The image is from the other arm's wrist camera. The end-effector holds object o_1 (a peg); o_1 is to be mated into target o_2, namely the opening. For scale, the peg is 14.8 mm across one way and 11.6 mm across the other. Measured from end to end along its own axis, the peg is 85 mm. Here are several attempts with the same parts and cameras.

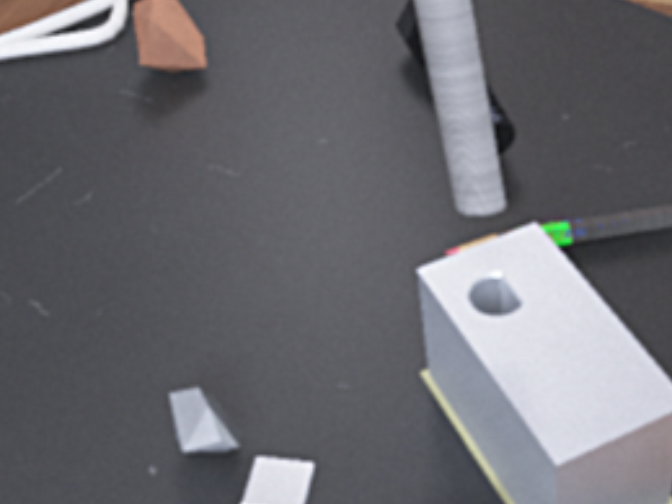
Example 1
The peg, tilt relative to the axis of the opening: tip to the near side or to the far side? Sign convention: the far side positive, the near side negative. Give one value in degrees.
-16.0

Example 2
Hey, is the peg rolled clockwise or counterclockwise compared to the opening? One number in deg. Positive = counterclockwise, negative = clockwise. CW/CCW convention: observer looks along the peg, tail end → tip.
-16.2

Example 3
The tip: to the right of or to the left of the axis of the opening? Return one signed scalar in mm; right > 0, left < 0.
-2.3

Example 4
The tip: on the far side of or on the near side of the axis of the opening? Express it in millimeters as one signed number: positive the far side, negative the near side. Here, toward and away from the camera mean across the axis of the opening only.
4.4

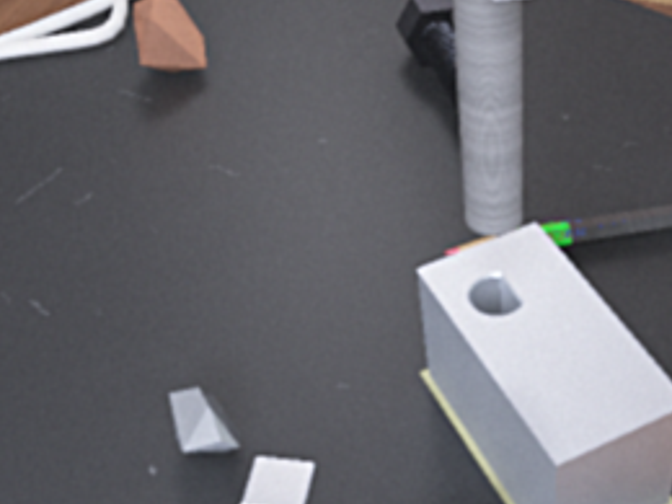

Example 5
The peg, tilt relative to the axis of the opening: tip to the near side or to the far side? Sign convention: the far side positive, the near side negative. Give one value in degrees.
0.0

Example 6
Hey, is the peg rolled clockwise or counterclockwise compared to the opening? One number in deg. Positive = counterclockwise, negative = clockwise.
0.0

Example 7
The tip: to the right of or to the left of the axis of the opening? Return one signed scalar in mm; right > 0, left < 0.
0.0

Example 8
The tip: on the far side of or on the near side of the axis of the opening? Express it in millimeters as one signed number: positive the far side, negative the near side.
0.0

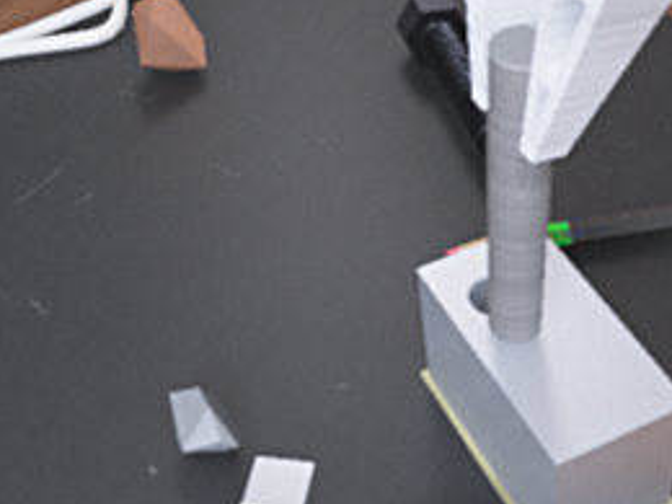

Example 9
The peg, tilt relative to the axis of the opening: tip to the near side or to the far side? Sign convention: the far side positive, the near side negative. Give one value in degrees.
3.1

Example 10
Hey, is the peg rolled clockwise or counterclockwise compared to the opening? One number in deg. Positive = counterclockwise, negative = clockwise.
-0.2

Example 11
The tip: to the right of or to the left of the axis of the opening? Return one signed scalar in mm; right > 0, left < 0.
4.8

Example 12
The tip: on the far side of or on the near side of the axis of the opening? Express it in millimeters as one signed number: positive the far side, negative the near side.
-10.9

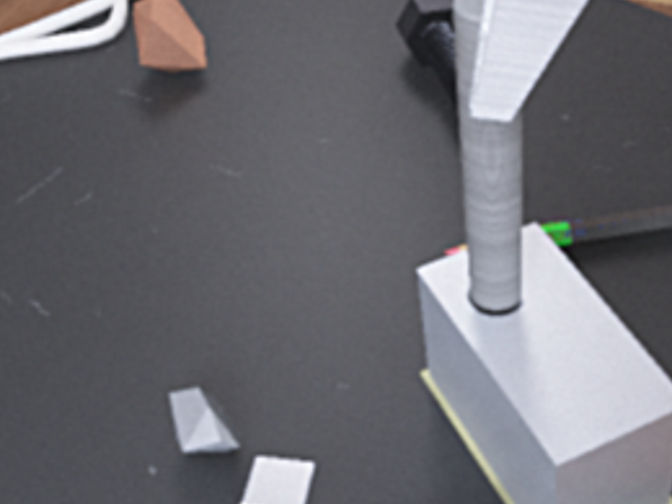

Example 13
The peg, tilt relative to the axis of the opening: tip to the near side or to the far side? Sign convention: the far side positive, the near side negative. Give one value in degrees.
0.0

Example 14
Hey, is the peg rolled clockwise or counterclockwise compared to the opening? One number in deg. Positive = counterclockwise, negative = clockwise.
0.0

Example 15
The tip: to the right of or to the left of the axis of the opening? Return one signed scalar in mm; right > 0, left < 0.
-0.1

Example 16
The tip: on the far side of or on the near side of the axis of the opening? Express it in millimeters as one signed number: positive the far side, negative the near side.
0.1
